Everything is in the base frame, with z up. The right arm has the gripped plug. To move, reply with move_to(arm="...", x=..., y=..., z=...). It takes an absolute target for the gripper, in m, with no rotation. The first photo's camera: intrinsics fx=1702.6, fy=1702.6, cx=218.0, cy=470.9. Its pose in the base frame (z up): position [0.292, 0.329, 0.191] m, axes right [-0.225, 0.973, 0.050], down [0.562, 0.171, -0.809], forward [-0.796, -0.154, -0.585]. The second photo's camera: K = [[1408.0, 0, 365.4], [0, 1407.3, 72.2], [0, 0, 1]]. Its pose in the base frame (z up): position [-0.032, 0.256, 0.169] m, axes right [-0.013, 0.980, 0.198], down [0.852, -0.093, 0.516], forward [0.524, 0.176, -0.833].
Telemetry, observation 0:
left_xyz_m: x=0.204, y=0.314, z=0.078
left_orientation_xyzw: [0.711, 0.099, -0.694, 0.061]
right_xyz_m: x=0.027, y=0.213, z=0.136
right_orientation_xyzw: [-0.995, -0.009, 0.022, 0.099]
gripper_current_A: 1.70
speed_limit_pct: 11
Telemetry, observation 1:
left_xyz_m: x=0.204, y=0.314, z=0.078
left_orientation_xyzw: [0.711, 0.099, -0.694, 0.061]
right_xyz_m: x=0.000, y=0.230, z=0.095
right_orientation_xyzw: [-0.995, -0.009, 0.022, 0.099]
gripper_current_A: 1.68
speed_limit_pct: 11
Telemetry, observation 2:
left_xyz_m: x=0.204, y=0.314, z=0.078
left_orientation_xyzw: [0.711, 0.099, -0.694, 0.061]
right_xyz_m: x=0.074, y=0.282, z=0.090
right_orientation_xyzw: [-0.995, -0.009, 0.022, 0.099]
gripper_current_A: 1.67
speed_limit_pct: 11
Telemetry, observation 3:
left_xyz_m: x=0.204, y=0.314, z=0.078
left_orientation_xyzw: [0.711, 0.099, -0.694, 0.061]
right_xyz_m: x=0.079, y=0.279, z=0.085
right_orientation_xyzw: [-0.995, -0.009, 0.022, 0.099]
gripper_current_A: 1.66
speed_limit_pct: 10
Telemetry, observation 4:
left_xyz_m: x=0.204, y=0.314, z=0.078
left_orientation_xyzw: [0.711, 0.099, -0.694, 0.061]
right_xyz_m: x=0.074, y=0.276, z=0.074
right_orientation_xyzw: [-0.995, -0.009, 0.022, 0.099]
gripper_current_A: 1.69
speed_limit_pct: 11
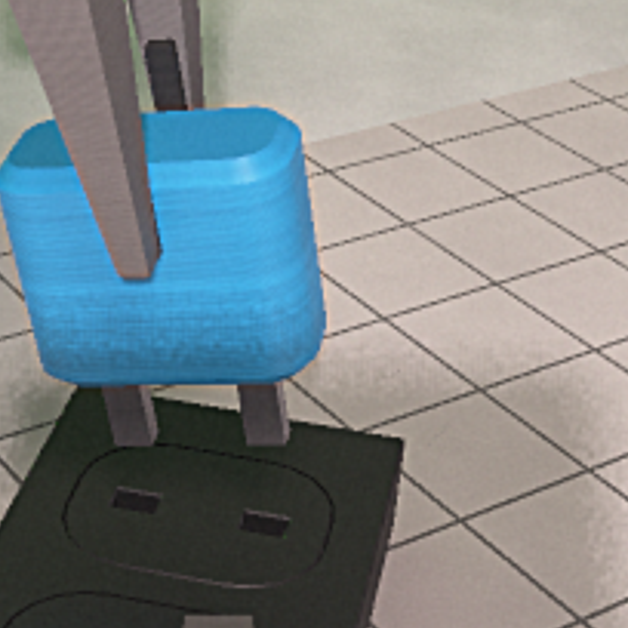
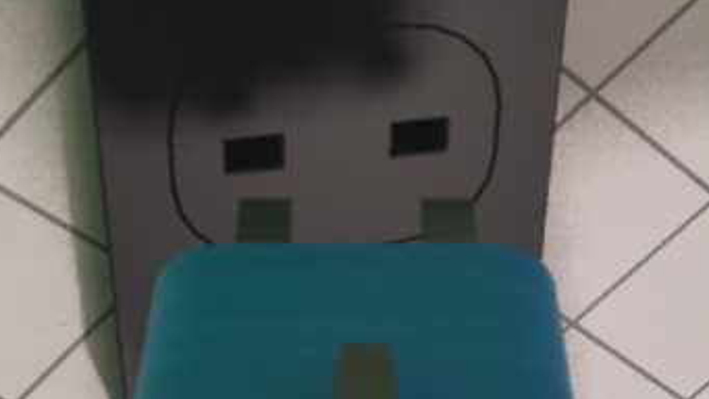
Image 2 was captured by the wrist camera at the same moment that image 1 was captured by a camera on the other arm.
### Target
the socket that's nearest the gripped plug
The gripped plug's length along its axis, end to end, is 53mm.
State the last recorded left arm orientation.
[0.711, 0.099, -0.694, 0.061]
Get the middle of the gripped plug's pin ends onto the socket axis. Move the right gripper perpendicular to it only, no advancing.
move_to(arm="right", x=0.074, y=0.276, z=0.074)
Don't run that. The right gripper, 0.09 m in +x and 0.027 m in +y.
move_to(arm="right", x=0.164, y=0.303, z=0.074)
